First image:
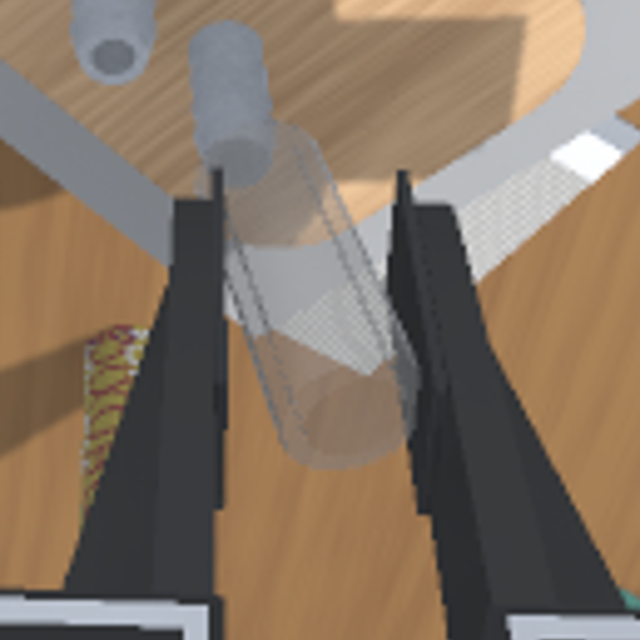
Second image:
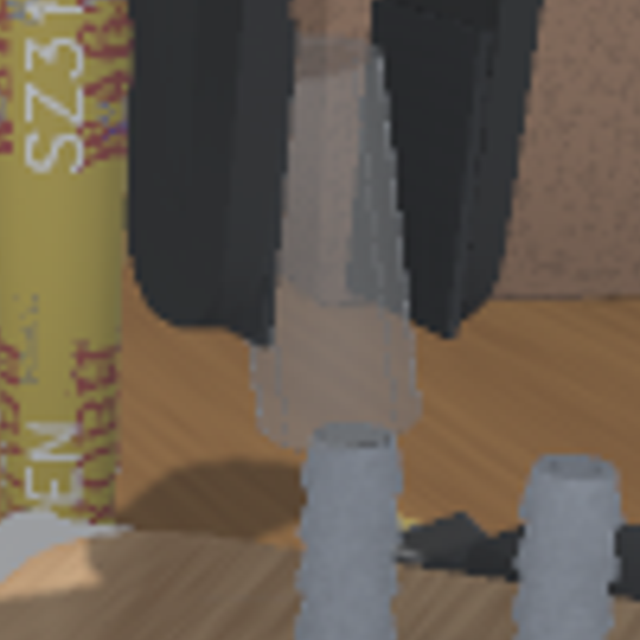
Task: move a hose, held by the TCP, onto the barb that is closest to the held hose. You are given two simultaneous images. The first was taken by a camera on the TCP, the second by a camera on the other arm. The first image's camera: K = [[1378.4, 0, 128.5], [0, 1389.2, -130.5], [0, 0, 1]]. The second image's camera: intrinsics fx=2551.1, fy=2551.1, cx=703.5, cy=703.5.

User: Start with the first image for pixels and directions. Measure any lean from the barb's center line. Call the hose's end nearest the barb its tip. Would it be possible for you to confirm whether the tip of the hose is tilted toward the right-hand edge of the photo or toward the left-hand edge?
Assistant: It is tilted toward the left-hand edge.
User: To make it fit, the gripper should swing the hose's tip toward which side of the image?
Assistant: Right
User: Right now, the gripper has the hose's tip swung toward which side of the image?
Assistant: Left
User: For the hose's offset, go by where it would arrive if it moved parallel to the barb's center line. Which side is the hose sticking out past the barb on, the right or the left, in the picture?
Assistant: right
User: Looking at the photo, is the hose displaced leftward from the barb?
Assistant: No
